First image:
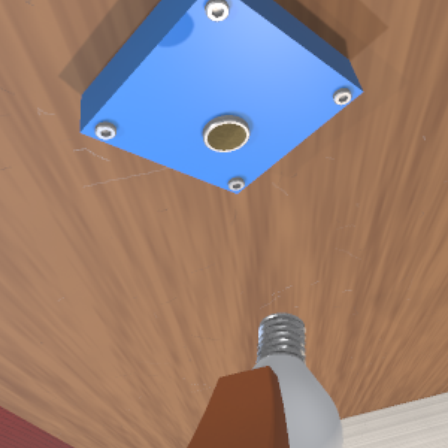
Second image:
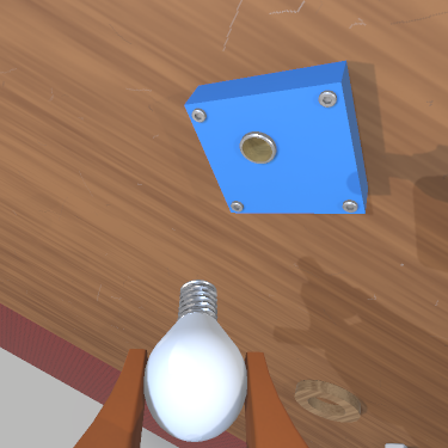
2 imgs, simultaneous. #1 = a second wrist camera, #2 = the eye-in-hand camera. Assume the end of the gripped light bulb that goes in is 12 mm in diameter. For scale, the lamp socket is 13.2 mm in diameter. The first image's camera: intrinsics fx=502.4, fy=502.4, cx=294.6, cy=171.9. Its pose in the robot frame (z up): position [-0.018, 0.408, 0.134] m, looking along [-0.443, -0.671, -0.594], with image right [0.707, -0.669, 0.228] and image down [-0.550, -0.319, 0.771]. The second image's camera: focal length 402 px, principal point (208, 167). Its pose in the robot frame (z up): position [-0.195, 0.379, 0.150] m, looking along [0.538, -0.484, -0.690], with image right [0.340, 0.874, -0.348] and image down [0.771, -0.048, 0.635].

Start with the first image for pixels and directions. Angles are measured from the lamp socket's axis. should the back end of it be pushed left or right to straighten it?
right
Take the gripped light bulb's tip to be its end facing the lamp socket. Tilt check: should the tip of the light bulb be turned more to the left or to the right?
left
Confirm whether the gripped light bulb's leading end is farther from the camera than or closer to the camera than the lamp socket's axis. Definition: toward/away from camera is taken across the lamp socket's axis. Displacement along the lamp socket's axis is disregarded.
closer
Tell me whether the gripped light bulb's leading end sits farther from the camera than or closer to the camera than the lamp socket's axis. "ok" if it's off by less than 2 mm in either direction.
ok
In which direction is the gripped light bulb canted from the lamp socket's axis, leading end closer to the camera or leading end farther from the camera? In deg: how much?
16.9° farther
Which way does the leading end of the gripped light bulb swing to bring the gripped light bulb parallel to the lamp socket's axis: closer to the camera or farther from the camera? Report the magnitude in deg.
16.9° closer
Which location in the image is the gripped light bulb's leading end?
(282, 326)
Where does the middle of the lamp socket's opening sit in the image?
(227, 137)
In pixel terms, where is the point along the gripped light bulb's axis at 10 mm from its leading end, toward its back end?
(281, 361)
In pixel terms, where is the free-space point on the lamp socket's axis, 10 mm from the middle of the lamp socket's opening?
(231, 159)
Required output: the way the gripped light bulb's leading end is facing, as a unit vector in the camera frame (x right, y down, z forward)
[0.01, -0.59, 0.80]
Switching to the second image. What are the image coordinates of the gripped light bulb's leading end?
(198, 290)
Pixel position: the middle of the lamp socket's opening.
(256, 150)
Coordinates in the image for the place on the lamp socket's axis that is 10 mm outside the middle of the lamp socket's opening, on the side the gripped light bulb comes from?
(250, 164)
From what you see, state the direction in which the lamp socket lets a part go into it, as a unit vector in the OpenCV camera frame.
[0.35, -0.63, 0.69]
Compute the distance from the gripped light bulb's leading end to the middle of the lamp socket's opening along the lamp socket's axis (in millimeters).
68
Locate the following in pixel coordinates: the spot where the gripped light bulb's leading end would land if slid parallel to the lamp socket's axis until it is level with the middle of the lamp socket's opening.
(255, 157)
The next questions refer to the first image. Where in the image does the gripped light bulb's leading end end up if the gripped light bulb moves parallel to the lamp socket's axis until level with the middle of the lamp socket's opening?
(238, 132)
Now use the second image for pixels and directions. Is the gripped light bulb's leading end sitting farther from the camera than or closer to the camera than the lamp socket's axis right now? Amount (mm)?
4 mm farther
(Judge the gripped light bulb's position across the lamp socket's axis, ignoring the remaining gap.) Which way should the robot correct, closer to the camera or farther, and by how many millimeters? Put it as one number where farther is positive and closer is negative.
-4 mm
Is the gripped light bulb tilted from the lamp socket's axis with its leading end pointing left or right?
left
